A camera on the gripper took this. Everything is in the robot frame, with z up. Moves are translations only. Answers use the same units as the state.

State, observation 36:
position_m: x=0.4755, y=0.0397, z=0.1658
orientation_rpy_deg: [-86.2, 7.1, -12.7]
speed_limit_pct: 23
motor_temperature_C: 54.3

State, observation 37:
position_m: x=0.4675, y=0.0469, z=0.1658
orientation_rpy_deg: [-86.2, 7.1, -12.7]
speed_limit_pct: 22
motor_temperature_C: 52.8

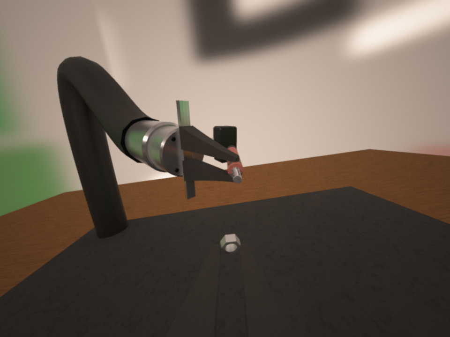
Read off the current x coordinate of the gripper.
0.4675

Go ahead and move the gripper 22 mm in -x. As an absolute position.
x=0.4455, y=0.0469, z=0.1658
